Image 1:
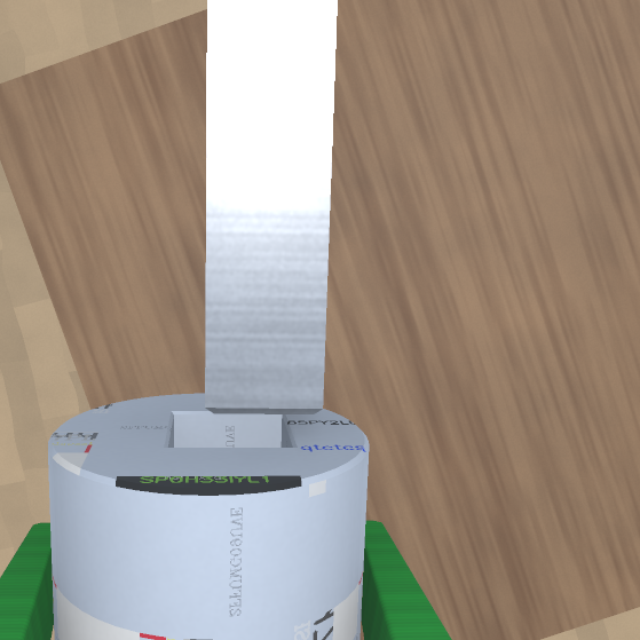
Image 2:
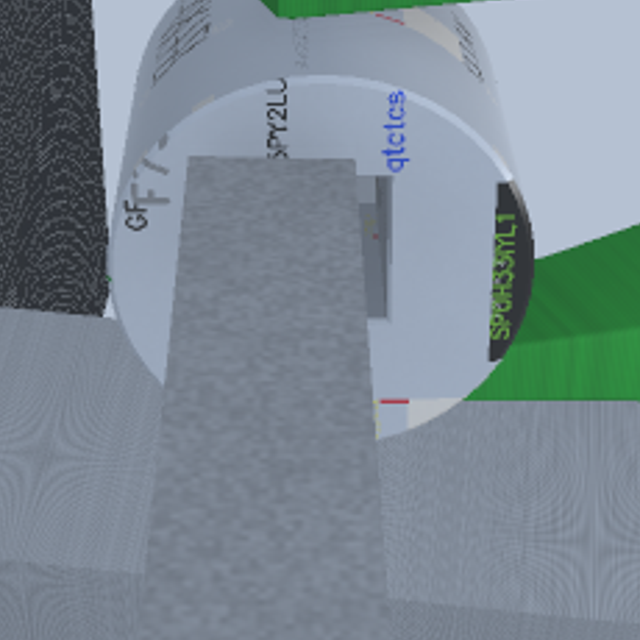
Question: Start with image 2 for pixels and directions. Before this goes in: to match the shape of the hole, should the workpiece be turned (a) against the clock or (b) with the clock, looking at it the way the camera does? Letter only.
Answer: a
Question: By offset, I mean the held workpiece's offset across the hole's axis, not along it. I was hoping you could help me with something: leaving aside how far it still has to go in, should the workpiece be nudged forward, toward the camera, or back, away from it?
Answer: back
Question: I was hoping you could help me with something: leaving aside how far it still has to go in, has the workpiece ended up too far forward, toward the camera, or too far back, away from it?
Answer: forward
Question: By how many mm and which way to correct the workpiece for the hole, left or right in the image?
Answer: 3.4 mm right
